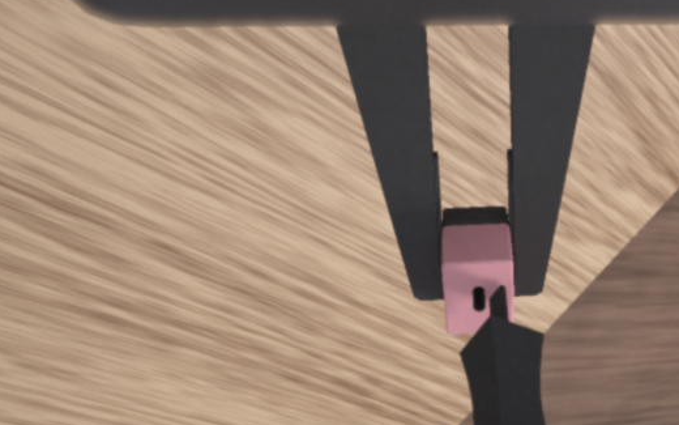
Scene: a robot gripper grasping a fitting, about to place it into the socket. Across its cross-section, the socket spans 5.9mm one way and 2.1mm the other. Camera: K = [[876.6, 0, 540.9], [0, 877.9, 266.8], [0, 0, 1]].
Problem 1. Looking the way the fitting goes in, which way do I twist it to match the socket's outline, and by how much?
Counterclockwise, 31°
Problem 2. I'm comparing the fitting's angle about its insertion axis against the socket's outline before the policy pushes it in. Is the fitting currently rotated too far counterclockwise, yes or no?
No.
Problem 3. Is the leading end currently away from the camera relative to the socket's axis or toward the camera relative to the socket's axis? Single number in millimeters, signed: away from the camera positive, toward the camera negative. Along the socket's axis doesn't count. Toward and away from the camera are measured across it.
-2
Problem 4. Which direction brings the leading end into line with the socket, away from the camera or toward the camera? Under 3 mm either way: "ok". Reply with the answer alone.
ok
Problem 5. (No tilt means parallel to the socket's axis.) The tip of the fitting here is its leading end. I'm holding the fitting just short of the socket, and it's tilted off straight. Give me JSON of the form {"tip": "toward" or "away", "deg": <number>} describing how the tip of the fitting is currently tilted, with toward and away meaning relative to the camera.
{"tip": "toward", "deg": 10}
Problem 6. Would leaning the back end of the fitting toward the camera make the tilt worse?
No
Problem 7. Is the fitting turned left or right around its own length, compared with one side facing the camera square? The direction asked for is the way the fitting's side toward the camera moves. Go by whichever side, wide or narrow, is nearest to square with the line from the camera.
right
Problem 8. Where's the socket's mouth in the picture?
(479, 299)
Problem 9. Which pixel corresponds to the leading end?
(497, 293)
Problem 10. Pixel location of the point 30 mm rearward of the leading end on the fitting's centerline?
(507, 412)
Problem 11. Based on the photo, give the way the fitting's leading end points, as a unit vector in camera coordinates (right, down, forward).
[-0.10, -0.69, 0.71]
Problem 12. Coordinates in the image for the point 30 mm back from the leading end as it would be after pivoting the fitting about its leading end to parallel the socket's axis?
(505, 392)
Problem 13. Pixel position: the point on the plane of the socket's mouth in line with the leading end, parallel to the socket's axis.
(497, 291)
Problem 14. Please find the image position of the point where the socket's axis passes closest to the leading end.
(479, 300)
